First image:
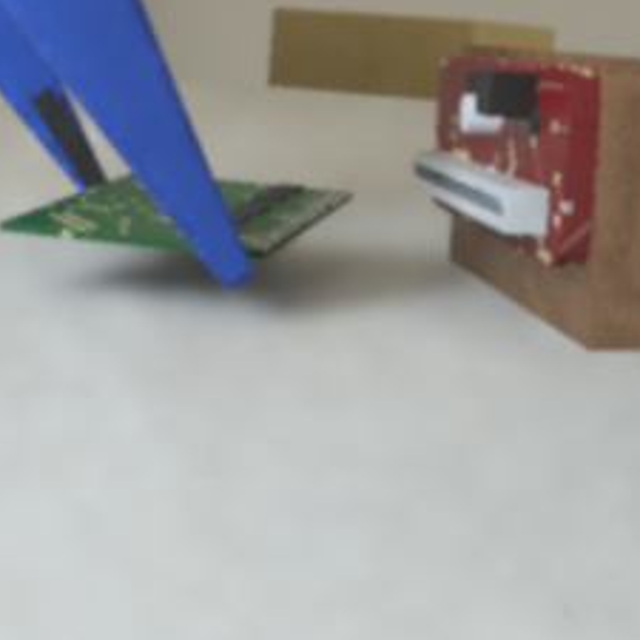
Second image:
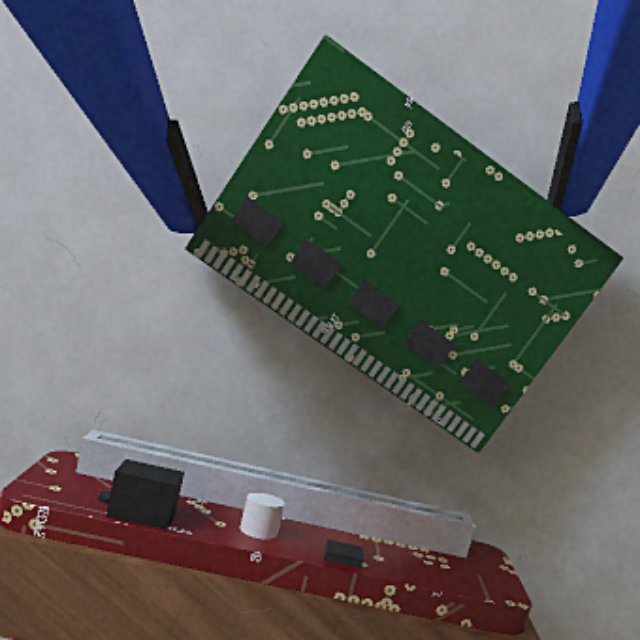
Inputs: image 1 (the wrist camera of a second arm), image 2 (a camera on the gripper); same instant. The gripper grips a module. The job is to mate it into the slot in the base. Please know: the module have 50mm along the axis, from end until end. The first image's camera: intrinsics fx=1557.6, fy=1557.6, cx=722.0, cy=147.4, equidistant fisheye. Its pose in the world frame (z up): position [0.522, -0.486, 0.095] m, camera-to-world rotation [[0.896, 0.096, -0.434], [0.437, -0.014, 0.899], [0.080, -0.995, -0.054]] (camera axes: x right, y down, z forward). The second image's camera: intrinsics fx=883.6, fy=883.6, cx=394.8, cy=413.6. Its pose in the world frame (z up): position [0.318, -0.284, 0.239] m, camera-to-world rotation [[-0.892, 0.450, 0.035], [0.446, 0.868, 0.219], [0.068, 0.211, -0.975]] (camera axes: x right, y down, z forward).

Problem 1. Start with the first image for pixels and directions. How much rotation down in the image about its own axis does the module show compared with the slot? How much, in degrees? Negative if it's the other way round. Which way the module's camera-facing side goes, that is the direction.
3

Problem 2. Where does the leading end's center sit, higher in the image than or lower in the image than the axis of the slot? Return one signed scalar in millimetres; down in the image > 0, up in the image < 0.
7.9

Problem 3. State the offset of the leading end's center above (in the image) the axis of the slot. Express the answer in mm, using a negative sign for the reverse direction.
-7.9

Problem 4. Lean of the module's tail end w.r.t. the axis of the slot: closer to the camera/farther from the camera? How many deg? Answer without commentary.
Farther, 21°

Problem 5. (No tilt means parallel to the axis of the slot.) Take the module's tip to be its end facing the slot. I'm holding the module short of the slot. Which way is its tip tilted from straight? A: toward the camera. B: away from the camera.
A

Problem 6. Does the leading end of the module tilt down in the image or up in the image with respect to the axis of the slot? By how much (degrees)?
Down, 3°

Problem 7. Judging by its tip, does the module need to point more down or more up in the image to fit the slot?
up

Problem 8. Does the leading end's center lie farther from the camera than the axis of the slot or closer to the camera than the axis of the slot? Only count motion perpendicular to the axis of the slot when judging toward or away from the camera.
Farther

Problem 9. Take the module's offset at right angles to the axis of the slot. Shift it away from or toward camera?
Toward

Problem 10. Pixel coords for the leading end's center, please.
(314, 221)

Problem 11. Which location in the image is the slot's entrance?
(453, 186)

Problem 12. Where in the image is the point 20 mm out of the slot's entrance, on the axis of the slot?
(350, 181)

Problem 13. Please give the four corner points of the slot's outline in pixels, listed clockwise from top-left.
(414, 161), (503, 200), (502, 217), (413, 174)

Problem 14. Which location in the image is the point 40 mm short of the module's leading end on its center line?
(118, 202)

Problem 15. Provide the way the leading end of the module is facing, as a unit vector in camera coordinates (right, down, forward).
[1.00, 0.09, 0.04]

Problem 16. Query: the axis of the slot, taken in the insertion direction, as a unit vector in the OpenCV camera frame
[0.92, 0.05, 0.40]

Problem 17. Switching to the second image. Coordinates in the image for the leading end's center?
(335, 353)

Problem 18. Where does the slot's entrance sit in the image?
(285, 478)

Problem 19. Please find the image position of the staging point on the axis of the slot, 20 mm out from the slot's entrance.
(307, 382)

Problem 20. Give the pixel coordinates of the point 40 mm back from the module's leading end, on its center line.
(449, 189)

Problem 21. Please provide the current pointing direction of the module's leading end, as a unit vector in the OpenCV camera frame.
[-0.58, 0.80, 0.14]

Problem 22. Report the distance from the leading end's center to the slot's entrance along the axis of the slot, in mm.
25.7 mm

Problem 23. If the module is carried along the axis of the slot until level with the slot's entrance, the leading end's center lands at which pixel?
(306, 471)

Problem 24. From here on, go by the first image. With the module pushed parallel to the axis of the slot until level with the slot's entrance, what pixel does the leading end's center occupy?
(445, 227)
